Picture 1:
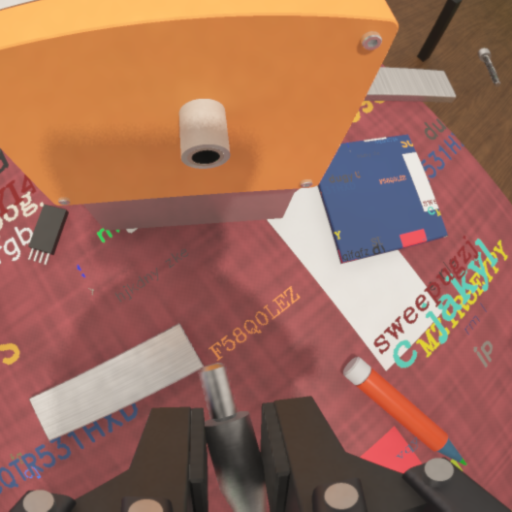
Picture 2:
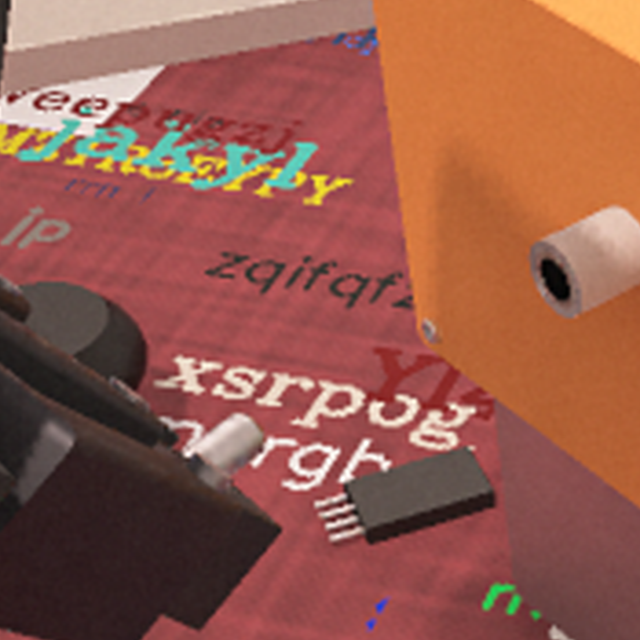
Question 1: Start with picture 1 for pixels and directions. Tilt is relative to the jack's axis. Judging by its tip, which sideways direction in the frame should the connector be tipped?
Right

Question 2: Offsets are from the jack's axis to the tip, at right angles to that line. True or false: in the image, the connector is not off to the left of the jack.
False

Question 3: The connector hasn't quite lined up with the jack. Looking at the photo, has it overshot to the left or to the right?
It has overshot to the left.

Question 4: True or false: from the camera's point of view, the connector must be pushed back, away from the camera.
False

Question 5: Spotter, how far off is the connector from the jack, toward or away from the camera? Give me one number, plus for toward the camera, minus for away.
-1.5 mm

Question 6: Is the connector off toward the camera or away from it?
away
